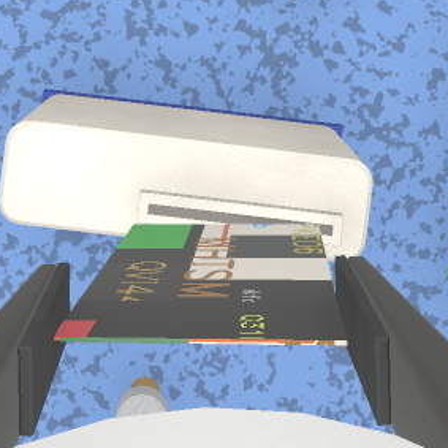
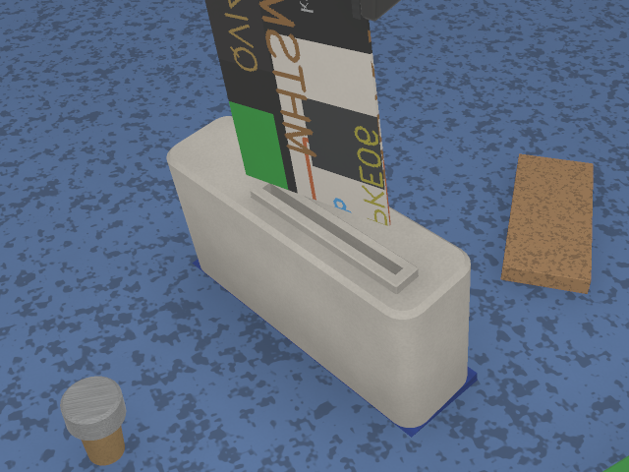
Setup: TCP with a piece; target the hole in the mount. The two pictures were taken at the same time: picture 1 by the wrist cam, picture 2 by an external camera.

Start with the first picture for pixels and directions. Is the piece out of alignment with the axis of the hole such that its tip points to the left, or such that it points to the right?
right
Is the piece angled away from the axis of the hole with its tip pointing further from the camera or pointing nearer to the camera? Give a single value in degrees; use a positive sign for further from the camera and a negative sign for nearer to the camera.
5
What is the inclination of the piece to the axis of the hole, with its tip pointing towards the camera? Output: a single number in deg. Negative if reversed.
-5
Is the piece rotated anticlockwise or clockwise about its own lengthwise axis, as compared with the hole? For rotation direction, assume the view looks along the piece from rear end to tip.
anticlockwise
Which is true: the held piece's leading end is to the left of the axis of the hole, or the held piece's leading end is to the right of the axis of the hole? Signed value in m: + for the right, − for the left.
-0.0048
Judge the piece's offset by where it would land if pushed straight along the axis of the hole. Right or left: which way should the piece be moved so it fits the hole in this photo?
right
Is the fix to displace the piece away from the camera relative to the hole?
Yes
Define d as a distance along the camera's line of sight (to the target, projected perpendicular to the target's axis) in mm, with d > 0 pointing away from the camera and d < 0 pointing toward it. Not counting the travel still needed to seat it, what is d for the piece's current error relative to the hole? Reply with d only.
-1.5
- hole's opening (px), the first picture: (240, 219)
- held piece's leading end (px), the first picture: (225, 225)
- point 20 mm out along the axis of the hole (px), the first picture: (244, 242)
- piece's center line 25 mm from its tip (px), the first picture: (219, 249)
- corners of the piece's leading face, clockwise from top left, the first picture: (138, 223), (313, 223), (313, 227), (138, 226)
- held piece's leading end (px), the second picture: (313, 198)
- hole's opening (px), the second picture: (328, 225)
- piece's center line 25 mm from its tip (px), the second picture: (300, 124)
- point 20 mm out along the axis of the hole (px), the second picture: (320, 174)
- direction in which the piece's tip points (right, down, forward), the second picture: [0.14, 0.78, 0.61]
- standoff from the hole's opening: 0.0077 m
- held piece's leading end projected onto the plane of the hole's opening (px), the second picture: (316, 217)
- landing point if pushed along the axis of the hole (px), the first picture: (224, 217)
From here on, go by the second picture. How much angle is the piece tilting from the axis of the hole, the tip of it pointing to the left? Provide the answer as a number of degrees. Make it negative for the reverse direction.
-1
